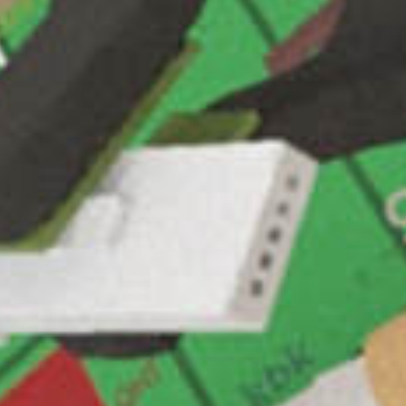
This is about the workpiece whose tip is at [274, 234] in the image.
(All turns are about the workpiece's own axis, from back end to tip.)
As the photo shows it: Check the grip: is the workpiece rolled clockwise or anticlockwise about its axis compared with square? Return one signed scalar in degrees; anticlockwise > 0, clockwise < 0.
17
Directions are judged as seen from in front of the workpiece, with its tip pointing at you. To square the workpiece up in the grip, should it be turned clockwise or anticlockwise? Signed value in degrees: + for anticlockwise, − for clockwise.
-17
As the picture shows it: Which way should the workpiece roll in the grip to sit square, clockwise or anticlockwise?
Clockwise
